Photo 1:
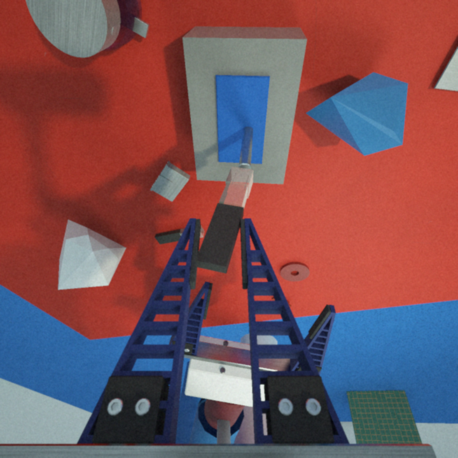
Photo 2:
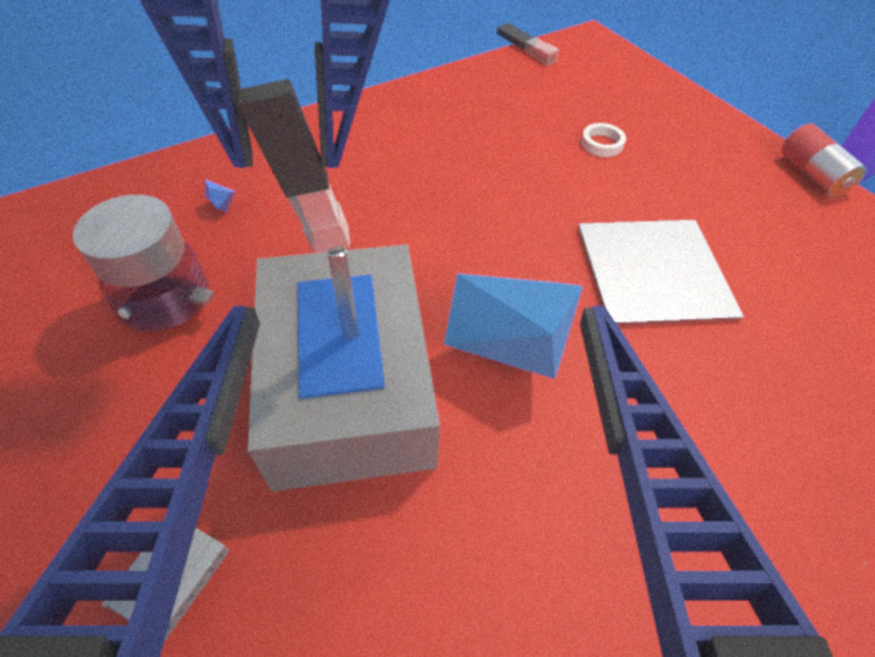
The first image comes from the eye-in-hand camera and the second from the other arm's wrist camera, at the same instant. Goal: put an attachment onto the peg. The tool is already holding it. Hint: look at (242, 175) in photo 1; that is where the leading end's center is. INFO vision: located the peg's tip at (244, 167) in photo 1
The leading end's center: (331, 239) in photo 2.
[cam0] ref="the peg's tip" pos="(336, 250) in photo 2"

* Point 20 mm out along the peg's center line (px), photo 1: (242, 186)
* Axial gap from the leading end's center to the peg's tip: 6.6 mm
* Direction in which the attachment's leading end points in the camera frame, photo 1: [0.25, -0.76, 0.60]
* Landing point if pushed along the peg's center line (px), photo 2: (333, 252)
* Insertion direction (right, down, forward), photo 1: [0.09, -0.69, 0.71]
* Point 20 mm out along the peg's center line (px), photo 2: (329, 209)
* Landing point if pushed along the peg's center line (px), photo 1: (242, 169)
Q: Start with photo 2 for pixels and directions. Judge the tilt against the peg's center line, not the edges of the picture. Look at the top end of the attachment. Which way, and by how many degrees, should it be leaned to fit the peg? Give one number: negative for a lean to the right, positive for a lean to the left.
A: -9.6°
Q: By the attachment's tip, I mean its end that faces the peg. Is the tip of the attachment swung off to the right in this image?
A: Yes.
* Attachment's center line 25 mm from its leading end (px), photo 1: (232, 204)
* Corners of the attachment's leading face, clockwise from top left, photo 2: (313, 231), (348, 224), (350, 247), (314, 255)
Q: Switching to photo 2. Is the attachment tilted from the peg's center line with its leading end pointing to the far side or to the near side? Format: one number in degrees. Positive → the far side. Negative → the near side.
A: 6.9
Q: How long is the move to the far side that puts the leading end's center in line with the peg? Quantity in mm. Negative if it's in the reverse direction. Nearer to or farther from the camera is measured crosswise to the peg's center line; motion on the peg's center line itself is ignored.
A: 1.0
